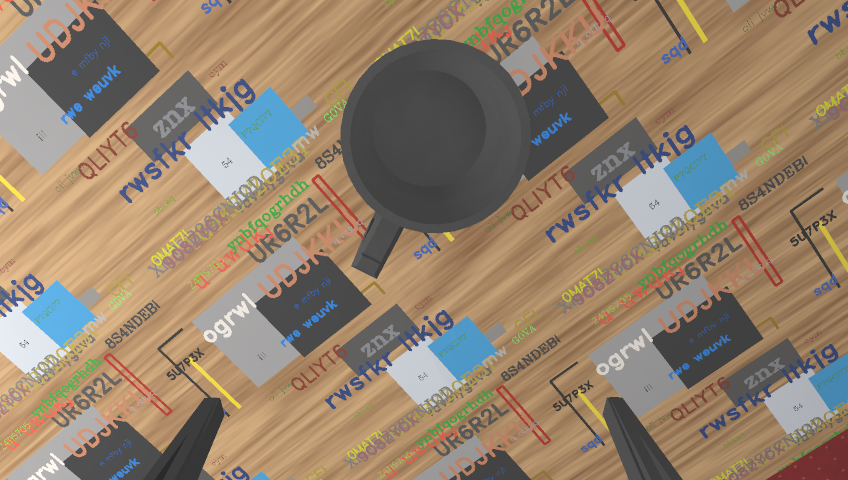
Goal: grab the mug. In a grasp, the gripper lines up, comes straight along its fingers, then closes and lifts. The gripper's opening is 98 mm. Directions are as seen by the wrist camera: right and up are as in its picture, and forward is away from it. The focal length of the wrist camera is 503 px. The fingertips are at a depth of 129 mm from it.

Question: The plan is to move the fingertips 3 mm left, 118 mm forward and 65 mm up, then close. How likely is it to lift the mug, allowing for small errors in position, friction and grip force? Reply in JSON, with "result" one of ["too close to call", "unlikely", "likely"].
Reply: {"result": "likely"}
